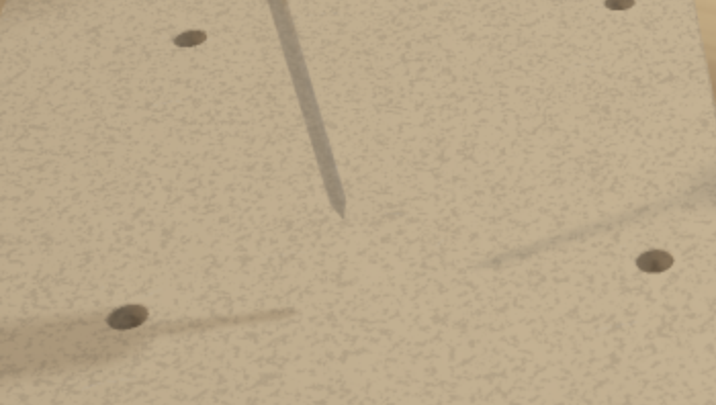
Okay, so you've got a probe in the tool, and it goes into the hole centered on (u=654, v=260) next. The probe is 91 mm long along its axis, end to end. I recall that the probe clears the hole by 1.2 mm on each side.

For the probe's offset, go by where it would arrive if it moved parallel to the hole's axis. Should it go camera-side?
No.
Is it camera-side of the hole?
Yes.
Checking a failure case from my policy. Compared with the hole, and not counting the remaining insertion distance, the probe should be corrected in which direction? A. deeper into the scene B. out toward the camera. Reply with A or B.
A
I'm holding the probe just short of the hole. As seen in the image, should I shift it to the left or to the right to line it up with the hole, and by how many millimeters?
To the right, 33 mm
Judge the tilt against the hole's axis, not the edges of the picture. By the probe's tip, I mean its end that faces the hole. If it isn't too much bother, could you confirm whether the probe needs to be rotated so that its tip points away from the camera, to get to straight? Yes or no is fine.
No
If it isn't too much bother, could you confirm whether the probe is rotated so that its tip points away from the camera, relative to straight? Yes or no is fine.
Yes
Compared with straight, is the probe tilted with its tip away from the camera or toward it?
It's tilted with its tip away from the camera.
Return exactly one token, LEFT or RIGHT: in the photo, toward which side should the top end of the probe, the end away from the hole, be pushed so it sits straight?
RIGHT
